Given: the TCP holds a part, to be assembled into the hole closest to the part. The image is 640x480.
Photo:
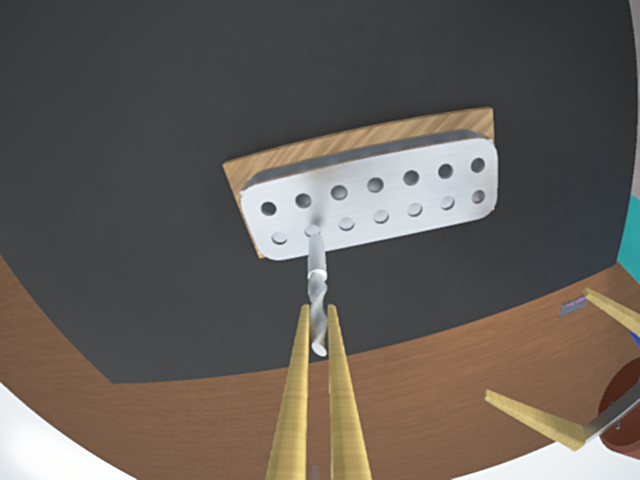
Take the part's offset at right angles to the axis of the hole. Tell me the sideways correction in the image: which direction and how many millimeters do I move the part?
Left, 3 mm
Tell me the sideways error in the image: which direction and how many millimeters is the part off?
Right, 3 mm
